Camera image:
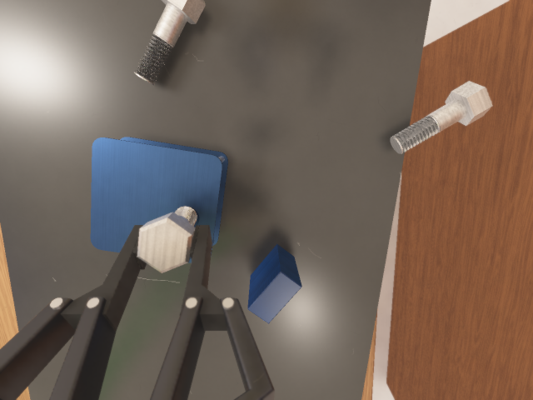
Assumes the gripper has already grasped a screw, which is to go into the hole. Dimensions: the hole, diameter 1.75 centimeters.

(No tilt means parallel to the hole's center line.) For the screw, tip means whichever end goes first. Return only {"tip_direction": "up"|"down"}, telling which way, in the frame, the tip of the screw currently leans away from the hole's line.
{"tip_direction": "down"}
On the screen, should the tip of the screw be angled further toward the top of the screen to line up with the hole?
Yes
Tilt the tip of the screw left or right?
Right
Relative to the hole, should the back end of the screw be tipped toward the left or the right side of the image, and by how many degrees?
Toward the left side, 6 degrees
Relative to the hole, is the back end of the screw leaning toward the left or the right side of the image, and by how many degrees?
Toward the right side, 6 degrees
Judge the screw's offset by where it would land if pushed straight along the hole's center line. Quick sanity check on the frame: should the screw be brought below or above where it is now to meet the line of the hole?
Below
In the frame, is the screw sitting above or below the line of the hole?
Above
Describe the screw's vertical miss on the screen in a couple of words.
Too far up
